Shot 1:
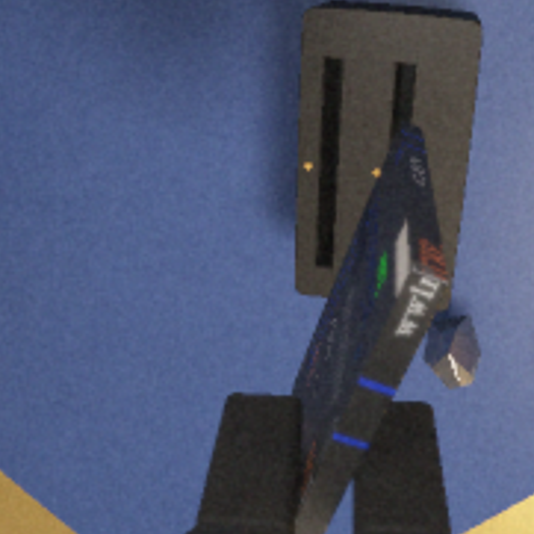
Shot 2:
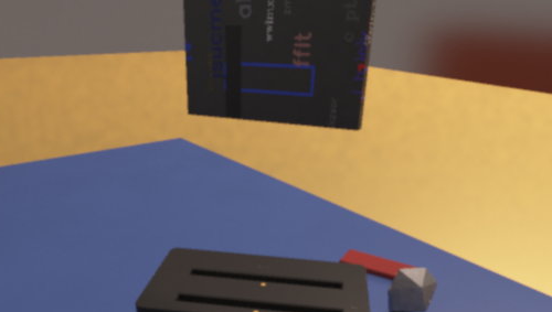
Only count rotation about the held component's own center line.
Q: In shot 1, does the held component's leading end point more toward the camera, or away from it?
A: Away
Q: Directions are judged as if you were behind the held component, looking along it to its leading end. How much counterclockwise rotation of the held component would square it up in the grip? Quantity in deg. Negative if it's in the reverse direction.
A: 17
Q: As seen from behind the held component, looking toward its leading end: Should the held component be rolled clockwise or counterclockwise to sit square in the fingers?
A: Counterclockwise
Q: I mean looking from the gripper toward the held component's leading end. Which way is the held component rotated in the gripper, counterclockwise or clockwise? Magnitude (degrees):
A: Clockwise, 17°
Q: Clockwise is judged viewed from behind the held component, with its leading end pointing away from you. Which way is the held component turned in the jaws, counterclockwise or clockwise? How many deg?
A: Clockwise, 17°
